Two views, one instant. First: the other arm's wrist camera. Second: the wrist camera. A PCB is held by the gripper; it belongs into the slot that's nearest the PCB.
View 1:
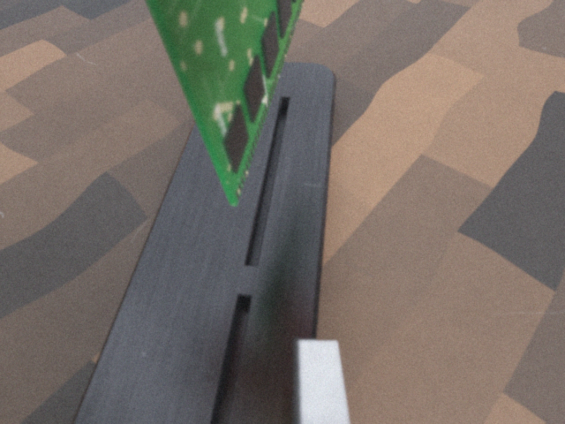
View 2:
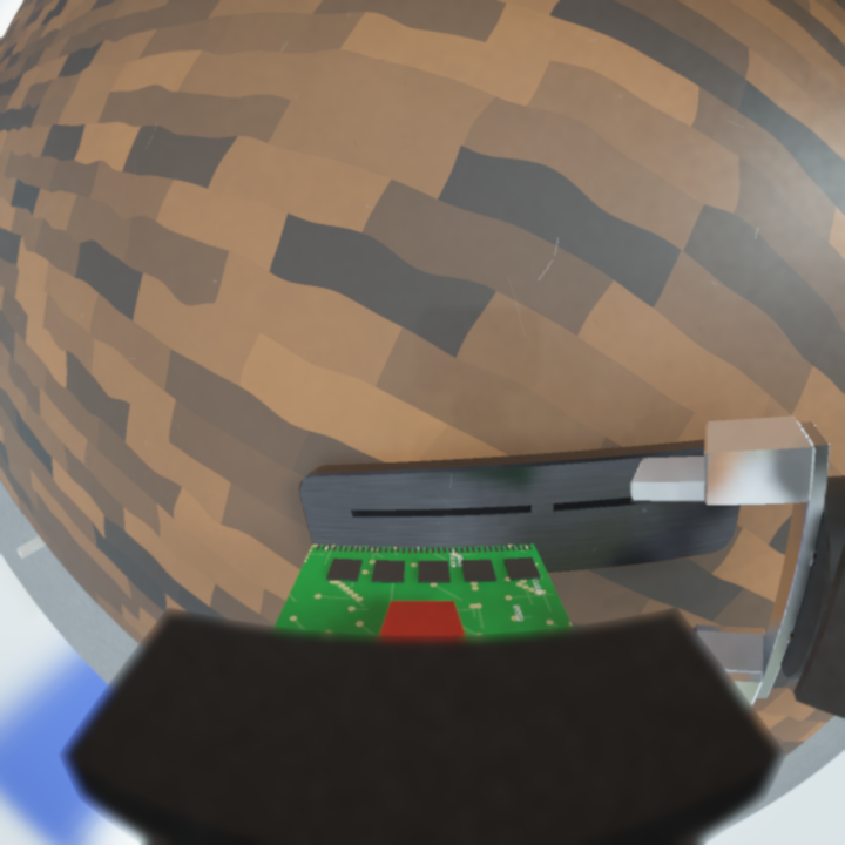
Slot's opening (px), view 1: [271, 165]
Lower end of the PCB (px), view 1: [274, 82]
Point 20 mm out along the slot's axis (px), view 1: [266, 119]
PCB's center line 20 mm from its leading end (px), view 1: [266, 20]
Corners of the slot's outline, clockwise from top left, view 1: [281, 96], [289, 96], [256, 265], [245, 264]
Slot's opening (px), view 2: [436, 513]
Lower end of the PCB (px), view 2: [423, 549]
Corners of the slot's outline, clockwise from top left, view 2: [350, 510], [530, 505], [530, 512], [352, 517]
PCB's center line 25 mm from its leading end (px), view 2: [423, 592]
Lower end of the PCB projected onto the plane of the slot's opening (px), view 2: [440, 505]
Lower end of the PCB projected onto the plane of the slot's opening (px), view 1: [280, 170]

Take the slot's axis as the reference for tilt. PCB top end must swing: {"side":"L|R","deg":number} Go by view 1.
{"side":"R","deg":3}

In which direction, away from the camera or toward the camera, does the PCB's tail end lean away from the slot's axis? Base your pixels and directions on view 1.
Toward

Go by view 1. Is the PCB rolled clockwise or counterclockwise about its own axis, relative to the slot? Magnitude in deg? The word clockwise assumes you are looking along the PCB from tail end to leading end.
Clockwise, 7°

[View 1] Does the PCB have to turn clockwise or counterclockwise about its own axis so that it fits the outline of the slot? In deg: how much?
Counterclockwise, 7°

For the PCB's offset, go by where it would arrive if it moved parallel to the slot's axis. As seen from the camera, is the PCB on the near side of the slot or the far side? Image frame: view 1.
near

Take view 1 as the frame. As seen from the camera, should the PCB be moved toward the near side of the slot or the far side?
far

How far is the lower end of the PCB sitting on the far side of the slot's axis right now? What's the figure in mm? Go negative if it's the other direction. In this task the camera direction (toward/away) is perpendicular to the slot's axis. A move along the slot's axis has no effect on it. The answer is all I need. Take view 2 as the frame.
-4.1

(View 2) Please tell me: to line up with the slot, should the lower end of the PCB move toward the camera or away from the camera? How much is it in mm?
Away, 4.1 mm
